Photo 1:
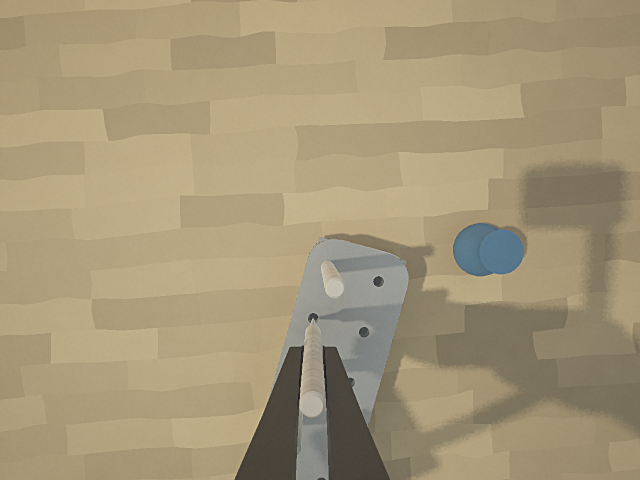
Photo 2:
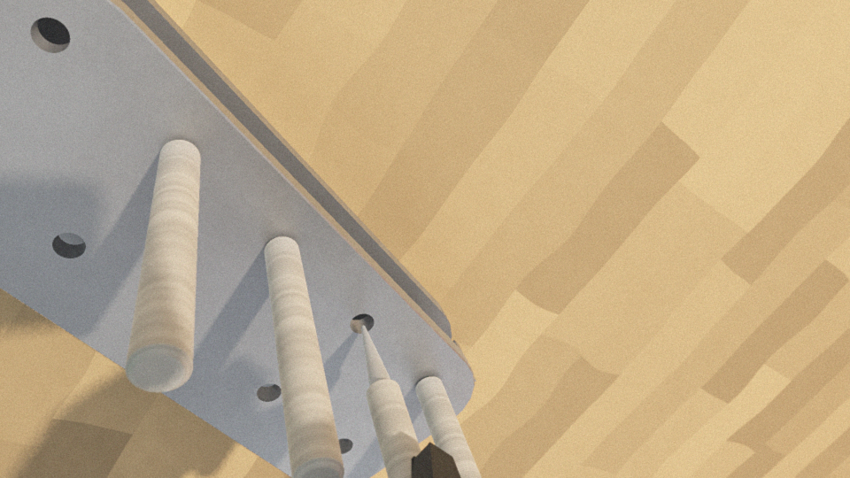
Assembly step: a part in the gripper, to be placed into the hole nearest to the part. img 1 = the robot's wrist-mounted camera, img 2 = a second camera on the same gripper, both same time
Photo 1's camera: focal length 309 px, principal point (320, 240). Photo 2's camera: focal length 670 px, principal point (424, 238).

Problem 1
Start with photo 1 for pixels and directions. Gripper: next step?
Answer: It's lined up and straight, so push it straight in.

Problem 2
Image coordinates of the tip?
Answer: (313, 319)

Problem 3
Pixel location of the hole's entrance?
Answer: (313, 318)

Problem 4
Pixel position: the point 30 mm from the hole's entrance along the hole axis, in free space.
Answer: (313, 334)

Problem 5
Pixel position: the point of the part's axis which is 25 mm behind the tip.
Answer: (313, 332)

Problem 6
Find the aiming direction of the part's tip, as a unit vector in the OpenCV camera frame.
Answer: [-0.02, -0.02, 1.00]

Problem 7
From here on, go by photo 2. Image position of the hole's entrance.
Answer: (362, 323)

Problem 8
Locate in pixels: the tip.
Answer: (363, 327)

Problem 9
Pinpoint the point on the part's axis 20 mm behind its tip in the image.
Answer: (378, 376)

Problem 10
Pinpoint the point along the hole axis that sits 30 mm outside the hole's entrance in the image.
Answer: (385, 400)

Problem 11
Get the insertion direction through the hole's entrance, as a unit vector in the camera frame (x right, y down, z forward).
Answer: [-0.26, -0.50, 0.82]

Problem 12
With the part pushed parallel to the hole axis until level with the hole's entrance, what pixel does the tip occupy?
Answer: (362, 323)

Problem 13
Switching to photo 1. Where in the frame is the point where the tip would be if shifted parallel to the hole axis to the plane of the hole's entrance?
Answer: (313, 318)
